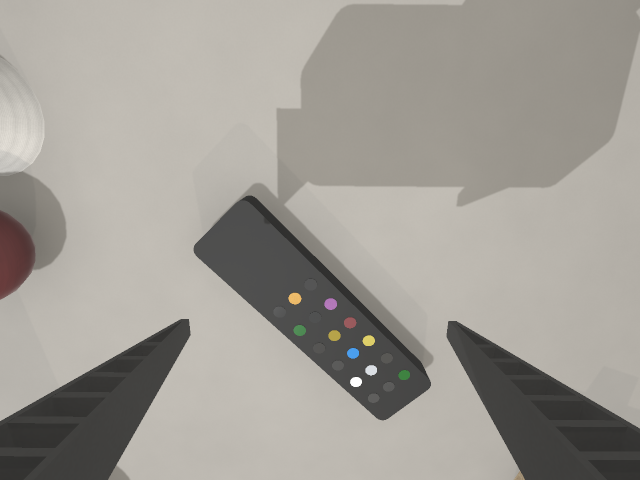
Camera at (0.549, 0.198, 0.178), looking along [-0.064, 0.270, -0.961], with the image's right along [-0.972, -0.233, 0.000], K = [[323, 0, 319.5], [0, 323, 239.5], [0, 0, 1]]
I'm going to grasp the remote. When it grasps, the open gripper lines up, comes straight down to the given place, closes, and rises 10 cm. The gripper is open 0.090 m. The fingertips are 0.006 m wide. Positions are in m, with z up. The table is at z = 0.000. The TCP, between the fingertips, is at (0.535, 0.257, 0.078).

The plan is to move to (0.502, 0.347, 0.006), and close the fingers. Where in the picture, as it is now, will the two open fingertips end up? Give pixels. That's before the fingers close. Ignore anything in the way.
(266, 397) and (405, 398)

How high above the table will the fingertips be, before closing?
0.006 m

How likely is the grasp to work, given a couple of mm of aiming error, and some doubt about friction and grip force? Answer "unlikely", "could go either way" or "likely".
unlikely

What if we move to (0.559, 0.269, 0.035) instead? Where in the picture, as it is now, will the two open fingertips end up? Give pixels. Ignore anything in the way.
(171, 289) and (357, 290)

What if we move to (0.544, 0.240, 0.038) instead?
(209, 242) and (407, 244)

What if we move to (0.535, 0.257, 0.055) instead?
(211, 296) and (425, 298)

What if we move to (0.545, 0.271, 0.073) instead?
(166, 345) and (405, 347)

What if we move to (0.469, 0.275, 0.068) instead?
(355, 385) and (575, 387)

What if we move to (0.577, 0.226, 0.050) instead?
(123, 200) and (347, 202)

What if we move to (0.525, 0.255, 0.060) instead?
(232, 302) and (454, 304)
